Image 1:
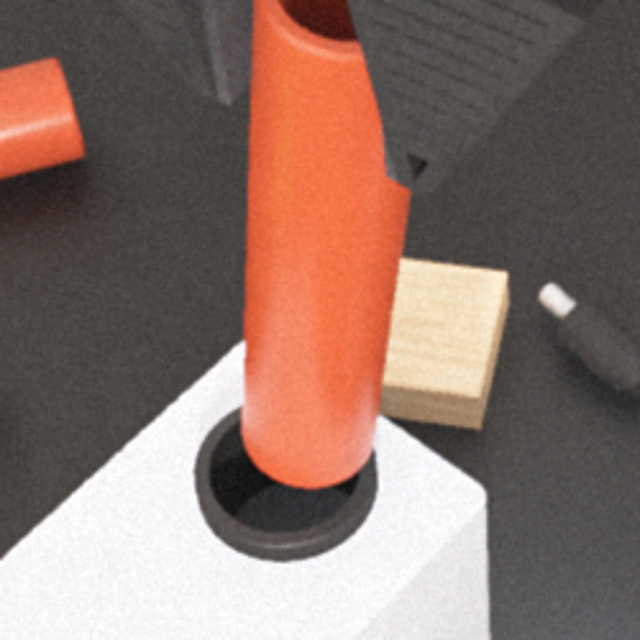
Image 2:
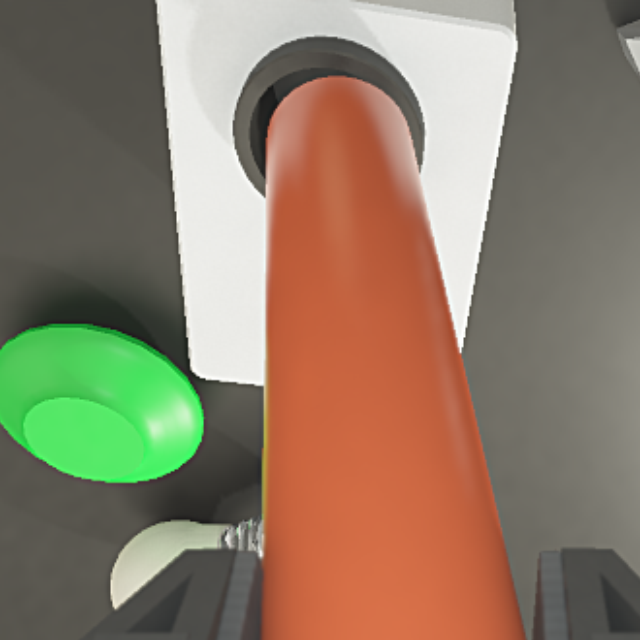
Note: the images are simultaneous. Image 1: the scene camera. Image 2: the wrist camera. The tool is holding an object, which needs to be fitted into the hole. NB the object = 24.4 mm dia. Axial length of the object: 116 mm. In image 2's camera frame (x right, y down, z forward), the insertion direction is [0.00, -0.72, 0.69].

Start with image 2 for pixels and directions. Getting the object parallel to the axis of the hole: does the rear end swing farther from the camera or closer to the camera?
Farther
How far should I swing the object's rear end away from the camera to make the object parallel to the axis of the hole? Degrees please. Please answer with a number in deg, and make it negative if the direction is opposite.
3
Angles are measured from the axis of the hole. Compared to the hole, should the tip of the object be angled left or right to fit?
Right.
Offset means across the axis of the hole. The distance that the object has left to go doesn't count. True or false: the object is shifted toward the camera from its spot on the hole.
True
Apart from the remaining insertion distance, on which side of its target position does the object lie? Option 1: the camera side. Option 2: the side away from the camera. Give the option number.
1
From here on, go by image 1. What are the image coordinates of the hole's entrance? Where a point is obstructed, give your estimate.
(284, 467)
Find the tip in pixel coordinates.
(309, 428)
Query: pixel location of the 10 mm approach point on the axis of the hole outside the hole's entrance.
(279, 437)
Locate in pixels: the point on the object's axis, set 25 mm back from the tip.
(315, 355)
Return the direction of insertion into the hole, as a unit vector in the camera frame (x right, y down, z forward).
[0.02, 0.52, 0.85]
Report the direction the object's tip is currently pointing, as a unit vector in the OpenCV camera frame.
[-0.12, 0.46, 0.88]
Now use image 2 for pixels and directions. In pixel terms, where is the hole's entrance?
(328, 146)
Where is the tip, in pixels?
(340, 148)
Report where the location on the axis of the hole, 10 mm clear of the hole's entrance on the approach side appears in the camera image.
(322, 174)
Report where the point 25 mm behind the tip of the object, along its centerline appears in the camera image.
(348, 225)
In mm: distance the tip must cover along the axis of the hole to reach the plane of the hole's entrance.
9.7 mm
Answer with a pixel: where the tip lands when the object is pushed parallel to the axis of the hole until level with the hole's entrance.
(345, 122)
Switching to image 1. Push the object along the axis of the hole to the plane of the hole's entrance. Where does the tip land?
(313, 458)
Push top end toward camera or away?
away
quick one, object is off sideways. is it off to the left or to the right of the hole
to the right
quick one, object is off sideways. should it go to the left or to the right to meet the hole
to the left
